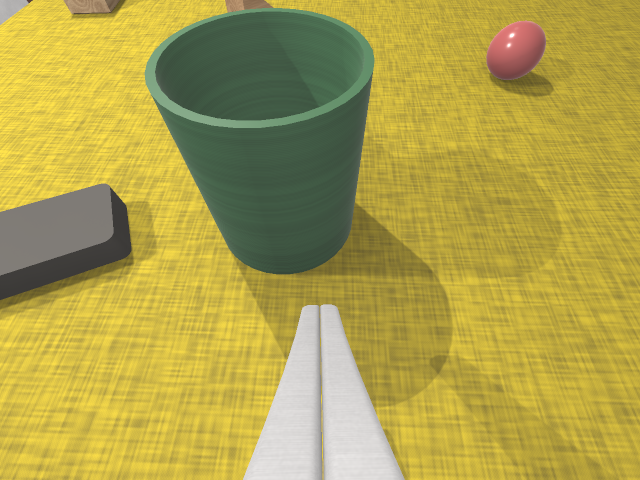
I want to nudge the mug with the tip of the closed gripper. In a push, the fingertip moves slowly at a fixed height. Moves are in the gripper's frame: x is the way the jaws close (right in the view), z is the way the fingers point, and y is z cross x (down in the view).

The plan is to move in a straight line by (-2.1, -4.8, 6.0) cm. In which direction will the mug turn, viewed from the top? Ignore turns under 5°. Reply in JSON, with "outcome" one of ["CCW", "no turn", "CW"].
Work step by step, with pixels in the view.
The push goes from (319, 309) to (274, 158).
In the view, it goes mostly up.
The center of mass is at (273, 161). Projected to the push's height, it's at (271, 147).
The push's line passes through the center of mass.
Pushing up, through the center of mass, slides it with almost no turn.
Answer: {"outcome": "no turn"}
